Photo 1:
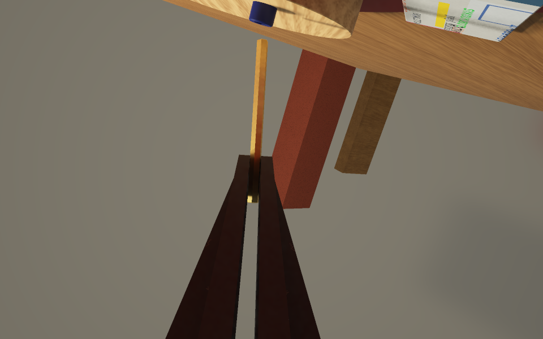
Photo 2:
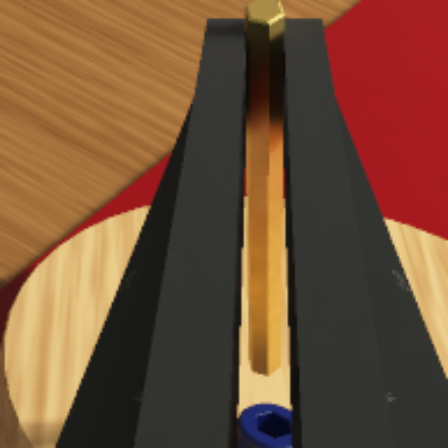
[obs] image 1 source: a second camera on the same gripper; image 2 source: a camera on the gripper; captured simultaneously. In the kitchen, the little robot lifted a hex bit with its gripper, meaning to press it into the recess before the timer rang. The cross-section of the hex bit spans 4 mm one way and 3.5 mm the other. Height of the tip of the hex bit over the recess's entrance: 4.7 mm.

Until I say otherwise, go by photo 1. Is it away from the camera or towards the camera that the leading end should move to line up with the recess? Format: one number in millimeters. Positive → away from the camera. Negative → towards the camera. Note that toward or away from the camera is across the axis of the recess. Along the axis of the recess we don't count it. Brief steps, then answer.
Photo 1: leading end at (262, 40), recess at (260, 23)
Photo 2: leading end at (264, 363), recess at (273, 424)
Let g be the gap along the axis, d the offset away from photo 1's camera, and s the offset to the right in photo 1
s ≈ 2.1 mm
In photo 1 it looks 5.1 mm out along the axis: 1.0 g + 0.09 d = 5.1
In photo 2 it looks 6.4 mm out along the axis: 0.79 g + 0.6 d - 0.09 s = 6.4
Solving: g = 4.7 mm, d = 4.8 mm
Final answer: -4.8
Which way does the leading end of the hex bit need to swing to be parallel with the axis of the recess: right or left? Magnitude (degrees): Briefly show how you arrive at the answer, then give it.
Leading end at (262, 40)
50 mm back along its center line: (254, 183)
If it were straight, that would be at (228, 172)
The difference has a component of 25.3 px right
At about 2.75 px/mm, that's 25.3 / 2.75 = 9.2 mm
Its tail end leans asin(9.2 / 50) = 11° that way, so its leading end points left
Final answer: right, 11 deg
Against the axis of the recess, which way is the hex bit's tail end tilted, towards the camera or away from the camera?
towards
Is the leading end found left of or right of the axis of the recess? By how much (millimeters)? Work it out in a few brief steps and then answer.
Leading end at (262, 40), recess at (260, 23)
Gap along the axis ≈ 4.7 mm
Pushed straight in, it lands at (266, 26)
Its miss has a component of 6.2 px right
Scale that way ≈ 2.98 px/mm
Offset = 6.2 / 2.98 = 2.1 mm
Final answer: right, 2.1 mm
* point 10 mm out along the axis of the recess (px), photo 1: (252, 54)
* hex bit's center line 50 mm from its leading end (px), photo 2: (264, 58)
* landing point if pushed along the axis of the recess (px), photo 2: (256, 396)
